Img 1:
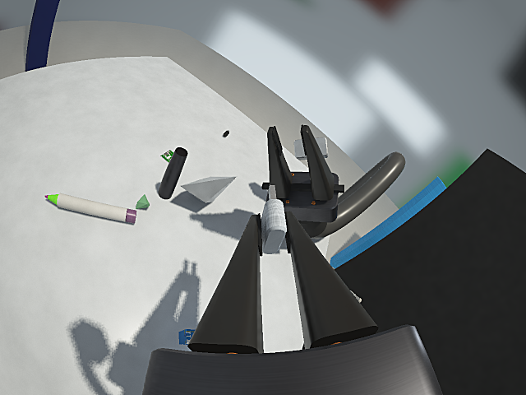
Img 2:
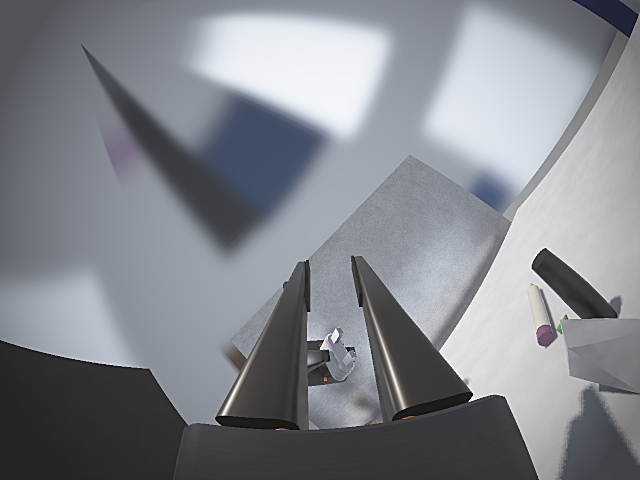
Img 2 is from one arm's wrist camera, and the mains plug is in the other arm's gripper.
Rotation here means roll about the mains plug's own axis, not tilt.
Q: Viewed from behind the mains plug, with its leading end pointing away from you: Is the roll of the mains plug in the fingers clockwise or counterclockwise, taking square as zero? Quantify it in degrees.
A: 13° clockwise
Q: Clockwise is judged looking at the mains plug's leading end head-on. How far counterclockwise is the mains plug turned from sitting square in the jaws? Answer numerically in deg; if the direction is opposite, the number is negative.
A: 13
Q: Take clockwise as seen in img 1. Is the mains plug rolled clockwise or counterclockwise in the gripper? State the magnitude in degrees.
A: 13° clockwise
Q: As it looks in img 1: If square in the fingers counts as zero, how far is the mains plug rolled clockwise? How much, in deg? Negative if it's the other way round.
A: 13
